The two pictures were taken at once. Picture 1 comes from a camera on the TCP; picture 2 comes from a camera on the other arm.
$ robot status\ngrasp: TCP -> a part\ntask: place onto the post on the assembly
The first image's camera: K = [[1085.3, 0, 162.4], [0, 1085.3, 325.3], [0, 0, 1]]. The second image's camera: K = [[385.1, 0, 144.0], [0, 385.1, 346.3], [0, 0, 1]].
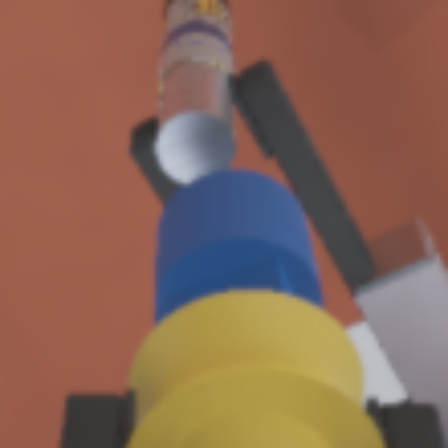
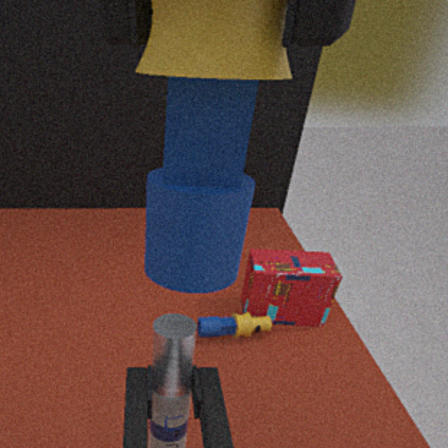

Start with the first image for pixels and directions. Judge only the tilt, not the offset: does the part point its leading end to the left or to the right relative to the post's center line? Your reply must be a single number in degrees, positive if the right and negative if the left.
-1

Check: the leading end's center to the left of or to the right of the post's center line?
right

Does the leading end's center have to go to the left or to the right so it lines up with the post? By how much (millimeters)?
left, 5 mm

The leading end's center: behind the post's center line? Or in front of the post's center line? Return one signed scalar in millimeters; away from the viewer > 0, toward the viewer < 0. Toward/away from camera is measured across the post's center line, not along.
+5

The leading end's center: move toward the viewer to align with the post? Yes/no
yes

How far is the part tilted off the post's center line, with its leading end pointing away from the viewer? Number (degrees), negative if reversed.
+1

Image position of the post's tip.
(196, 148)

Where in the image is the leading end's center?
(231, 237)

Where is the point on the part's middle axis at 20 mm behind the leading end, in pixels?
(238, 307)

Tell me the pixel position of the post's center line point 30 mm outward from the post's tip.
(196, 237)

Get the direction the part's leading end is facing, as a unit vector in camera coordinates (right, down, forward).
[0.01, -0.53, 0.85]

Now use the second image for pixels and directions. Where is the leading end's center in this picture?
(190, 271)

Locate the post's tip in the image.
(174, 325)

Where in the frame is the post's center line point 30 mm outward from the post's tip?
(181, 224)

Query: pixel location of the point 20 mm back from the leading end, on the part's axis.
(199, 185)

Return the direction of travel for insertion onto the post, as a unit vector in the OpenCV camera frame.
[-0.01, 0.79, 0.62]

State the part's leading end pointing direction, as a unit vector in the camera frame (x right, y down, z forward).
[-0.03, 0.79, 0.61]

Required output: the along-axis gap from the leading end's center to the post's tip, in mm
21 mm

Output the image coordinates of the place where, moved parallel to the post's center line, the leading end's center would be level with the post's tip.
(184, 339)

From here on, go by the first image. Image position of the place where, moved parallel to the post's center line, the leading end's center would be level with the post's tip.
(228, 176)
